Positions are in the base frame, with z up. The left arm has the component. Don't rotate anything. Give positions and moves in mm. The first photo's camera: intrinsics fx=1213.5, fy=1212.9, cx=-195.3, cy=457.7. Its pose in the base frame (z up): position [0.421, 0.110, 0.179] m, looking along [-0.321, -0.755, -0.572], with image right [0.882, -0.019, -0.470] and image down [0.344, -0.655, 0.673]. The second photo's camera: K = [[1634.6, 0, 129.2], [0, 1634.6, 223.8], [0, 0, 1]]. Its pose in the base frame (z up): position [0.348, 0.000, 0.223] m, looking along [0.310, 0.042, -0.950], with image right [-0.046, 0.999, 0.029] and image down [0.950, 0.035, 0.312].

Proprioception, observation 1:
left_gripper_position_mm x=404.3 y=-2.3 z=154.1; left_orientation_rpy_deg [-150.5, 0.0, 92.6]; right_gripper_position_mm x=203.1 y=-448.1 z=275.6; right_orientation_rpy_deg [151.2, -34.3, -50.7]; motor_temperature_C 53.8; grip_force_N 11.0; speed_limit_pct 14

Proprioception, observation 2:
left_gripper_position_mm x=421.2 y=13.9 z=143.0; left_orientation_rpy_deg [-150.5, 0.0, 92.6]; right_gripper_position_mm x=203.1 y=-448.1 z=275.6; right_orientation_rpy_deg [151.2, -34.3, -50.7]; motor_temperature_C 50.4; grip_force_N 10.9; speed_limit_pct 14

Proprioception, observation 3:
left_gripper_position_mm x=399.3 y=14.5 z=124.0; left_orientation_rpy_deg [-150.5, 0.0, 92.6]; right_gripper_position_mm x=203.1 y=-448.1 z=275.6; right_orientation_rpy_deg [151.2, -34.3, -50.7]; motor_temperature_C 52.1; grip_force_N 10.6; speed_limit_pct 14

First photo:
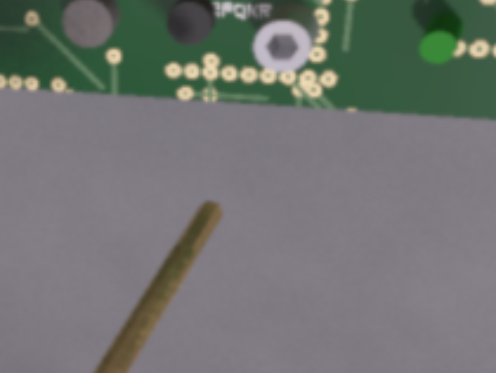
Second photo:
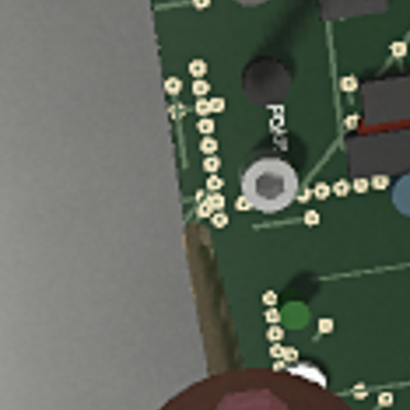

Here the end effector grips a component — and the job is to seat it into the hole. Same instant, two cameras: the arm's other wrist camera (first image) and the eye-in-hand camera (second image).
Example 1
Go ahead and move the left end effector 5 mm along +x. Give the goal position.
x=404.3 y=14.5 z=124.0
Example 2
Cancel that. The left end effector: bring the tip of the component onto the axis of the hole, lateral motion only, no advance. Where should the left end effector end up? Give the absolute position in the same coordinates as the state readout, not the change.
x=399.7 y=25.4 z=124.0
